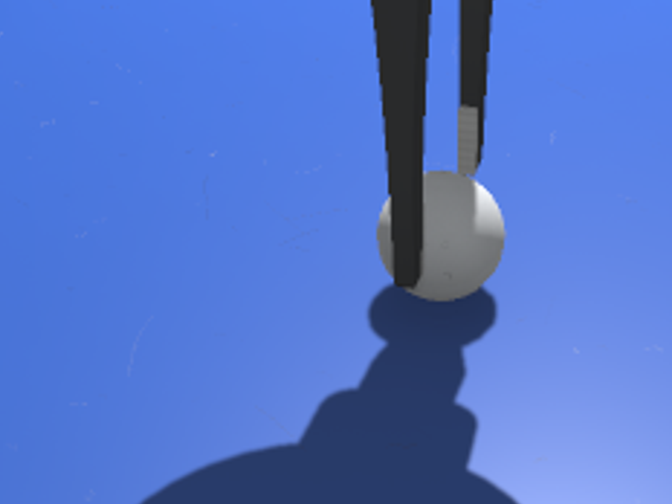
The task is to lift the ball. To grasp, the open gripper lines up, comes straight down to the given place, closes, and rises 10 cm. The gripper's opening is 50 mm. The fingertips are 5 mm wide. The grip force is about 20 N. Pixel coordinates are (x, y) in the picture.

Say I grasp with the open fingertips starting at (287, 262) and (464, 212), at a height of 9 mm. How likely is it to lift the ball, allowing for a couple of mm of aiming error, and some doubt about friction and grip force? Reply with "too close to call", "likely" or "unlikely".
unlikely
